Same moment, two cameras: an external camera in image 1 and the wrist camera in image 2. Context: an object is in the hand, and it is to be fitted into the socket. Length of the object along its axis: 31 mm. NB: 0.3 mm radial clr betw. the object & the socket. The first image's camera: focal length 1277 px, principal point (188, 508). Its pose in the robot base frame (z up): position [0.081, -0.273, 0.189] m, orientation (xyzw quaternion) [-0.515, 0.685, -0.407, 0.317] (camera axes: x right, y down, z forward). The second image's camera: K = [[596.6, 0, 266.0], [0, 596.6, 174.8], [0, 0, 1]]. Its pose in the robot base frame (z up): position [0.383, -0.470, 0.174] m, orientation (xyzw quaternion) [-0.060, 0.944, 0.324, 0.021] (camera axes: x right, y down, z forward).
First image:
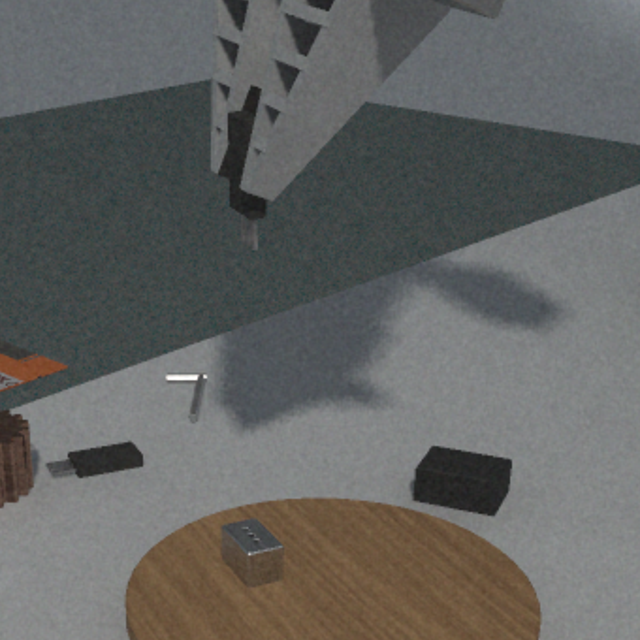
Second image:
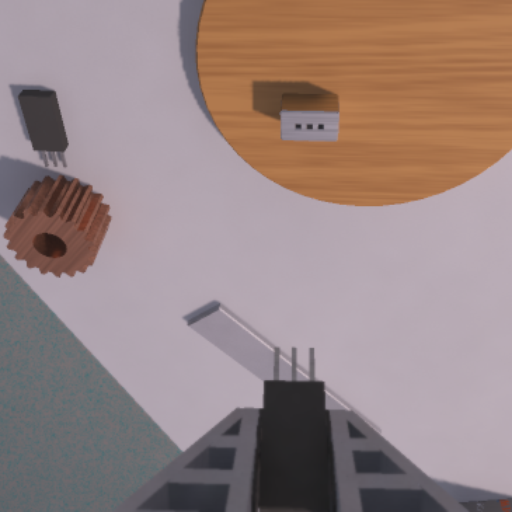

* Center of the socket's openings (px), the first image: (252, 535)
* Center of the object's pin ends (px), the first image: (248, 245)
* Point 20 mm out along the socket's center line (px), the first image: (252, 469)
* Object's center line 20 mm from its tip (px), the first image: (247, 164)
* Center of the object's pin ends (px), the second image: (294, 349)
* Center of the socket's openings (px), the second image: (309, 126)
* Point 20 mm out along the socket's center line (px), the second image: (307, 165)
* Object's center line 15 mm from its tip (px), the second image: (294, 419)
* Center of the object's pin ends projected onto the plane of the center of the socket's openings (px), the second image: (305, 129)
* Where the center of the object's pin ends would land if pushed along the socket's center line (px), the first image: (246, 533)
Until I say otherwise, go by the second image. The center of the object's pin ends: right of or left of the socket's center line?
Left
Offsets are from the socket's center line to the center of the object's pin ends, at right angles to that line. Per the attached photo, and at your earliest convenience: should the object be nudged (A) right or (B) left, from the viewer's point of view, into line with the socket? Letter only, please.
A
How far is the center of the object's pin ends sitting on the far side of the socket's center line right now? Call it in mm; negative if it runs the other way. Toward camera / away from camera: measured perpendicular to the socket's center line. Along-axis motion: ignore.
1.2
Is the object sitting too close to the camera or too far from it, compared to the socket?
Too far
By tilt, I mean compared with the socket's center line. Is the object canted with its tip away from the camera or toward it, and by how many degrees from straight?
Tip toward the camera, 2°
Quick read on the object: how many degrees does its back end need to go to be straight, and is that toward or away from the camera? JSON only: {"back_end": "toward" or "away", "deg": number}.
{"back_end": "toward", "deg": 2}
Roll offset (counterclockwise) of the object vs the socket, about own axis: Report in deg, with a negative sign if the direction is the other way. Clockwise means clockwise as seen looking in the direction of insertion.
0
